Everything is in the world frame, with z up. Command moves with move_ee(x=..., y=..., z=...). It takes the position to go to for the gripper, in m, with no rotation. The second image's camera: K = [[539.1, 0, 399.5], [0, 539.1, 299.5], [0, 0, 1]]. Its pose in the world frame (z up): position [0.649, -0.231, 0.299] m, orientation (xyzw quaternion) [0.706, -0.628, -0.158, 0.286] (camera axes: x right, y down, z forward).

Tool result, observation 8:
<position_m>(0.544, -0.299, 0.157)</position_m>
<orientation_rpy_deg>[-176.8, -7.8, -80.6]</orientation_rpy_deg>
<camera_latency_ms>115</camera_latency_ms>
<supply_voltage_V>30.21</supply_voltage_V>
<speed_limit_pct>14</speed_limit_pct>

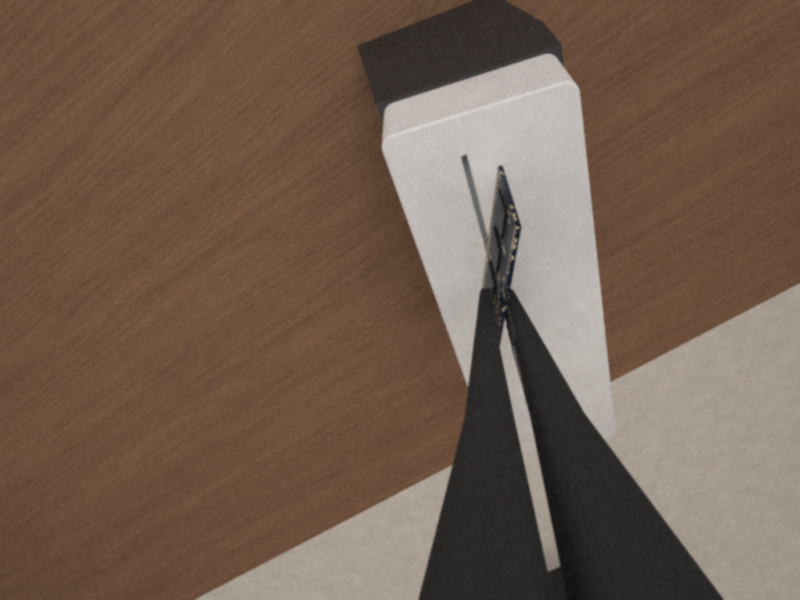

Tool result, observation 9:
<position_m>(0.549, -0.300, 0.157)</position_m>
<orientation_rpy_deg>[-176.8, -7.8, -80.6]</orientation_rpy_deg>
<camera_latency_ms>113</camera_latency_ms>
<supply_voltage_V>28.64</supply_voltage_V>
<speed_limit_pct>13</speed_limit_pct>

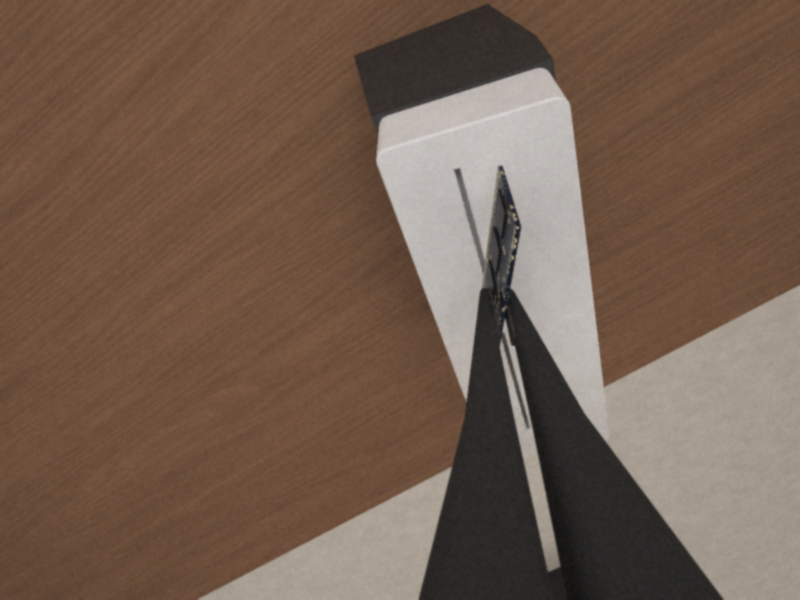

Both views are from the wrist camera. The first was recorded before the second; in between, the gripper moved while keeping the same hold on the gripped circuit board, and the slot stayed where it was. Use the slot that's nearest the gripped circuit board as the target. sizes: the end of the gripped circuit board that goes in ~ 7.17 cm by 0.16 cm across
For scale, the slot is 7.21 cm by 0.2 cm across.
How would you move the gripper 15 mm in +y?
move_ee(x=0.549, y=-0.285, z=0.157)
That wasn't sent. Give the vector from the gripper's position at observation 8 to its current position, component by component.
(0.005, -0.001, 0.000)
